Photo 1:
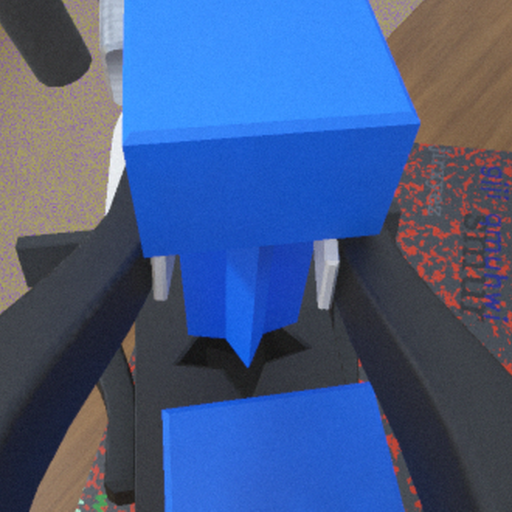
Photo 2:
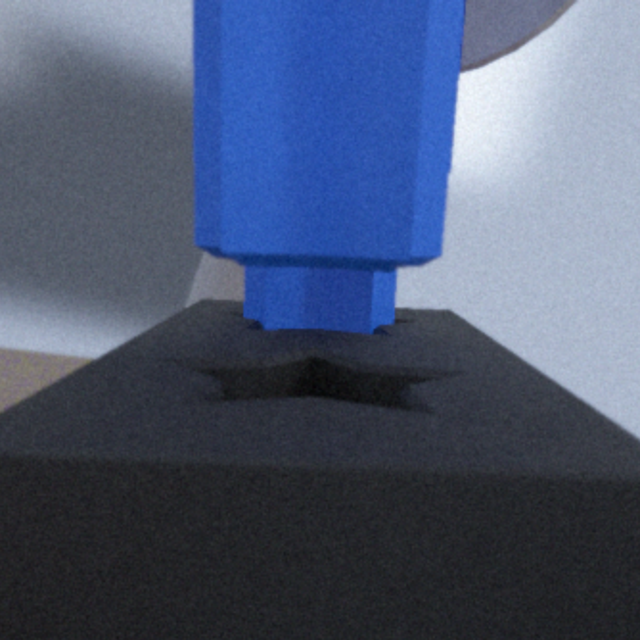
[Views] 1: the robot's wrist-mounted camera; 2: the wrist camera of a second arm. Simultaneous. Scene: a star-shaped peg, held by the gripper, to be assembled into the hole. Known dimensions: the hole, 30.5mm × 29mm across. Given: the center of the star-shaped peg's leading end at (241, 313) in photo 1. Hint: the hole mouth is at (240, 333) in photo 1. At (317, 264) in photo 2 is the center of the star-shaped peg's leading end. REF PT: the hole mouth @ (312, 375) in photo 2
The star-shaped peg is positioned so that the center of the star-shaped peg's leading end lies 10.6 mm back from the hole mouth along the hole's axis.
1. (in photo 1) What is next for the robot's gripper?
It's lined up and straight, so slide it straight in.
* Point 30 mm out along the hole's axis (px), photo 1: (244, 274)
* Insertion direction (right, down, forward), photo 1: [-0.06, 0.66, 0.75]
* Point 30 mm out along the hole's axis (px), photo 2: (324, 31)
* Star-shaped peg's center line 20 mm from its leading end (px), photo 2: (326, 22)
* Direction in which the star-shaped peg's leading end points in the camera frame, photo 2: [-0.04, 0.95, 0.30]
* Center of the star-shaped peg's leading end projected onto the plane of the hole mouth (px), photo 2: (313, 376)
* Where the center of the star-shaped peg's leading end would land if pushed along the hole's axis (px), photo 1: (240, 332)
